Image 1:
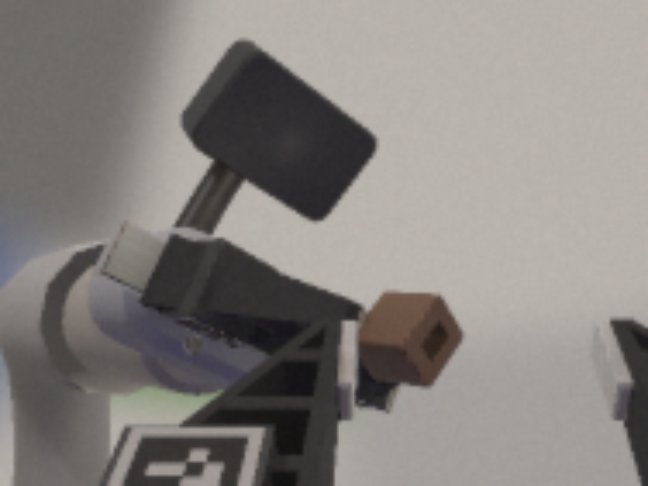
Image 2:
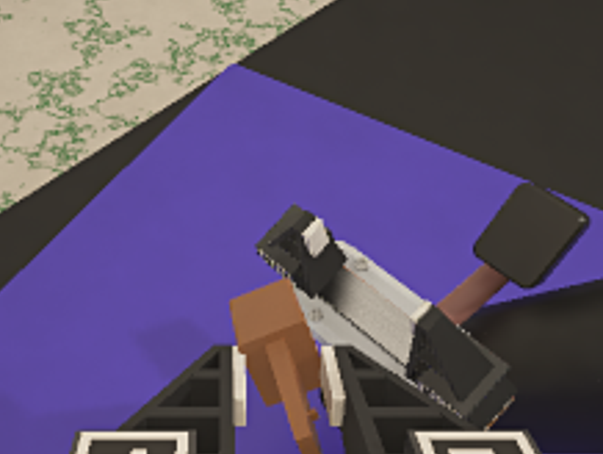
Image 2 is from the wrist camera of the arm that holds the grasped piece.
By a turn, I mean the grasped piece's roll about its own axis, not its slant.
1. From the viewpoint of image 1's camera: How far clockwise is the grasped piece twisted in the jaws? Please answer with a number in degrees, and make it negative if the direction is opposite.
+22
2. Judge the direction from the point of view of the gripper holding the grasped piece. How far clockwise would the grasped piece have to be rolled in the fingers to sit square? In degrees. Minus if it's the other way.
+22
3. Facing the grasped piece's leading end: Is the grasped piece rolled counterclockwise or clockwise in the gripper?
clockwise
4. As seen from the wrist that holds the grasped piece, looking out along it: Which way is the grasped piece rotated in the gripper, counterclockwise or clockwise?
counterclockwise
